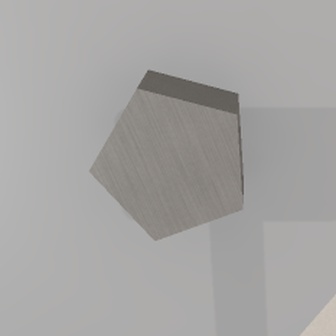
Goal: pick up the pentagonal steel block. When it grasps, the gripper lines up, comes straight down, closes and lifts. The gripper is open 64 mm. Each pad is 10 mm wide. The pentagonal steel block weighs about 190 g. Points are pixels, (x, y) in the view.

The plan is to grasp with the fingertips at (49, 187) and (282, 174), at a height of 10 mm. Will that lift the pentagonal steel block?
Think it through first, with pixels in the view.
Way in: clear.
The fingers overlap it by 12 mm from their tips.
Width at the pads: 34 mm
Once gripped, the pads press on it about 20° from head-on.
Weight: about 190 g
Center of mass: (176, 153), 8 mm horizontally from the middle of where it's gripped
The pads can hold that.
Answer: Yes.
